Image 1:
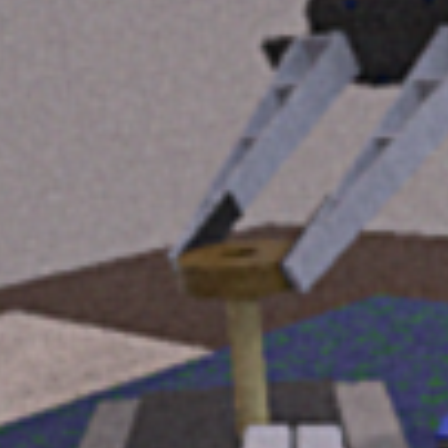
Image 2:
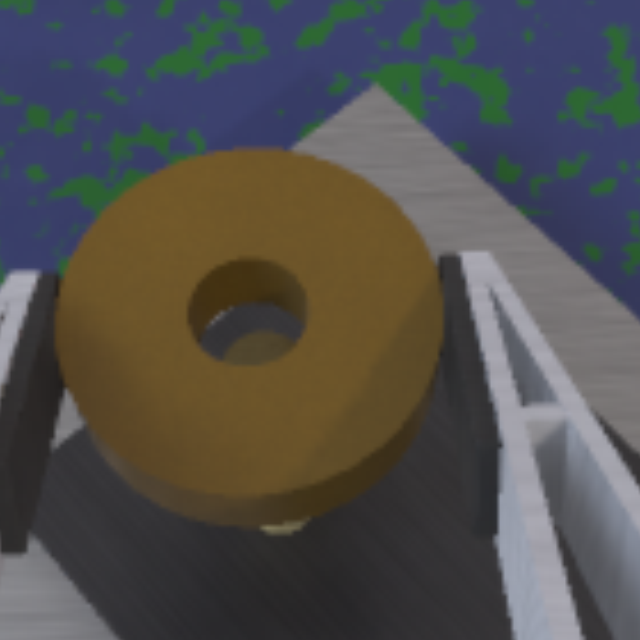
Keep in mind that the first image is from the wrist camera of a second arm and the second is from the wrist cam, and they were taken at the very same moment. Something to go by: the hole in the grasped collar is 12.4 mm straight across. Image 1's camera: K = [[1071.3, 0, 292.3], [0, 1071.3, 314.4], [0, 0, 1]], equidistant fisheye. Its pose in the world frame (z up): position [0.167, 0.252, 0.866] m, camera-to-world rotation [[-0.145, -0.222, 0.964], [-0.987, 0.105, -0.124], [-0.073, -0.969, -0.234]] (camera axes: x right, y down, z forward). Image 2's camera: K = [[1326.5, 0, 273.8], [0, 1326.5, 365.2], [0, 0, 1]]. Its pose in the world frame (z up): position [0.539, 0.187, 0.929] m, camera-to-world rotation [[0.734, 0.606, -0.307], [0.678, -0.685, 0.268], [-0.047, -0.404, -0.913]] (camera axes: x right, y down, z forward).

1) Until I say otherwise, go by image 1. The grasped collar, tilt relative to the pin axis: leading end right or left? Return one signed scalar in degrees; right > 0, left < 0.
0
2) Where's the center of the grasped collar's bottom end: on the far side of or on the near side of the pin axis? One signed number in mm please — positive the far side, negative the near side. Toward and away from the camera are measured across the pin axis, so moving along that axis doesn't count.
-0.5
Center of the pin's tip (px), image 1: (242, 299)
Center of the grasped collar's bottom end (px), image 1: (242, 284)
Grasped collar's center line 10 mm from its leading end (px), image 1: (239, 253)
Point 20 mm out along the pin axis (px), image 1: (236, 236)
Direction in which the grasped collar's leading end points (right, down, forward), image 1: [0.08, 0.96, 0.25]
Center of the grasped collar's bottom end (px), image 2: (254, 353)
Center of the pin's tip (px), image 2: (263, 371)
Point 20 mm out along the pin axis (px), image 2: (252, 289)
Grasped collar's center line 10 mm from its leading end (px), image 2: (248, 311)
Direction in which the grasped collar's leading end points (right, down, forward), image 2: [0.05, 0.42, 0.91]
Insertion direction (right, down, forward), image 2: [0.05, 0.40, 0.91]
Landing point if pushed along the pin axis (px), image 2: (257, 371)
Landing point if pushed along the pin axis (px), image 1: (243, 299)
